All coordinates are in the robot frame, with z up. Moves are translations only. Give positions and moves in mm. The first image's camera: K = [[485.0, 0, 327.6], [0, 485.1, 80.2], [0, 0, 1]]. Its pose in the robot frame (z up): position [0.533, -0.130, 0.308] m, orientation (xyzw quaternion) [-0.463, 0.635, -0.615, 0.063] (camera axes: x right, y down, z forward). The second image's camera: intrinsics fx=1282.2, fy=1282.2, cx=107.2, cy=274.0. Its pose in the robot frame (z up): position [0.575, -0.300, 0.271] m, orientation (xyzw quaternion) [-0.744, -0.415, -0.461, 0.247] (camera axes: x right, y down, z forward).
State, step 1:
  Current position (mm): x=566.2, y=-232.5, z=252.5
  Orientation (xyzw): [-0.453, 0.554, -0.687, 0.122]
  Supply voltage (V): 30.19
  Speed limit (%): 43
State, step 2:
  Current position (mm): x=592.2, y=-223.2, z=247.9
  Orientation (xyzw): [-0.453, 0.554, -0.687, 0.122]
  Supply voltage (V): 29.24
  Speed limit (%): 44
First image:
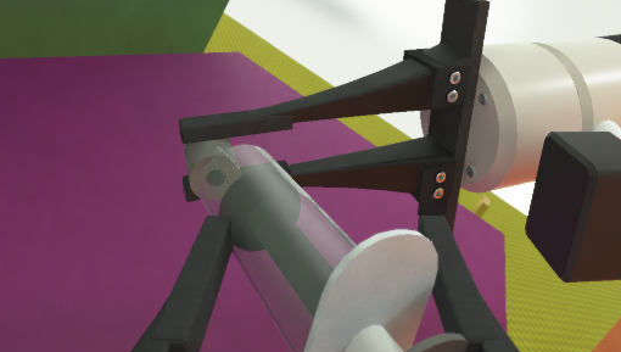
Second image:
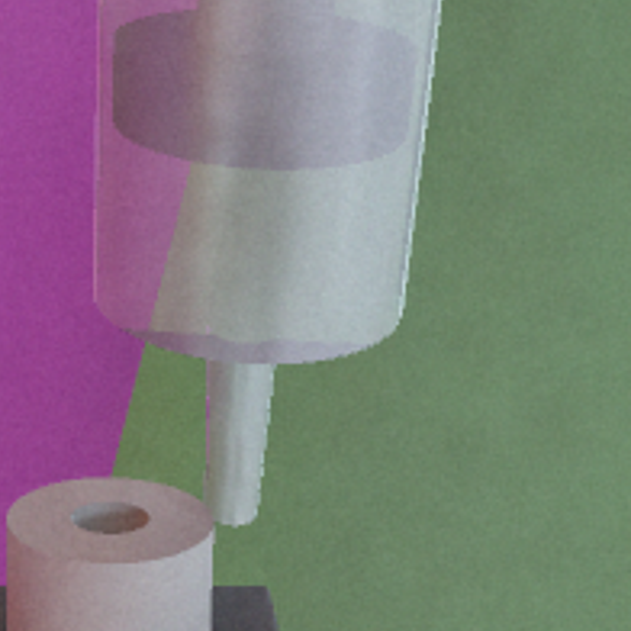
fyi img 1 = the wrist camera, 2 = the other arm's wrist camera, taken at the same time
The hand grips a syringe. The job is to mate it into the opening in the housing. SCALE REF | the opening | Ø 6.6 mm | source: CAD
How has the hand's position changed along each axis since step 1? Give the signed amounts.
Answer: x=26.0, y=9.3, z=-4.6
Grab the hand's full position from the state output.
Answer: x=592.2, y=-223.2, z=247.9
